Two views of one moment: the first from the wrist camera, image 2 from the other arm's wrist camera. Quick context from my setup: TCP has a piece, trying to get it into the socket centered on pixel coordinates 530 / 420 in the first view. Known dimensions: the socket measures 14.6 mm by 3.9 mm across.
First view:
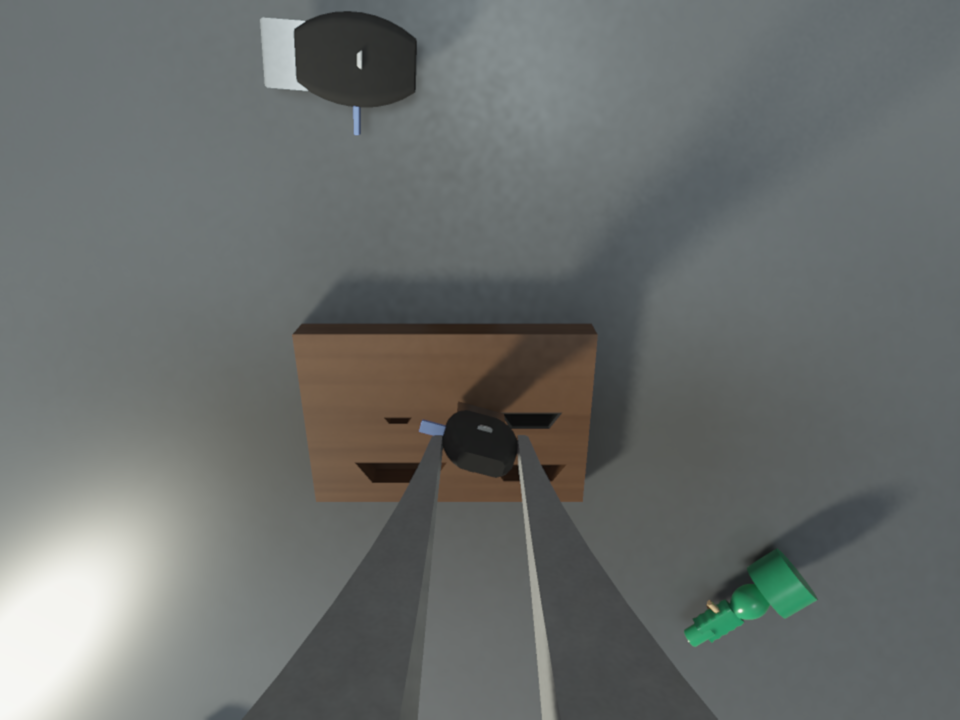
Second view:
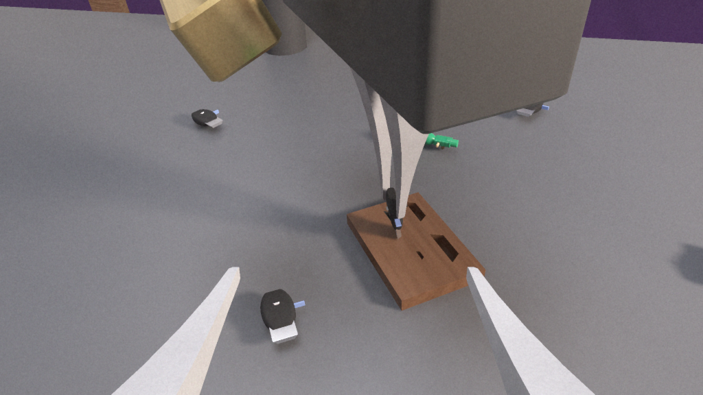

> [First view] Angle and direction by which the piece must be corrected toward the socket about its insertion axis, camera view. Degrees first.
16.3° counterclockwise
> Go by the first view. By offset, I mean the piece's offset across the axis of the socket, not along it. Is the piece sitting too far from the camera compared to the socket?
No
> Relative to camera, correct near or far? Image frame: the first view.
Far
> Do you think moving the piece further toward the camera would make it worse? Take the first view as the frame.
Yes
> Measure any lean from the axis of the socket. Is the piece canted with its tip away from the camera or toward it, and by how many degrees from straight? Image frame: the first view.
Tip away from the camera, 7.7°
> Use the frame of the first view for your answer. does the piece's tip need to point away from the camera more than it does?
no
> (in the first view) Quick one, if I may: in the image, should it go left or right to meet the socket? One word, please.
right
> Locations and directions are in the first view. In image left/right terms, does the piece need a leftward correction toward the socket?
No
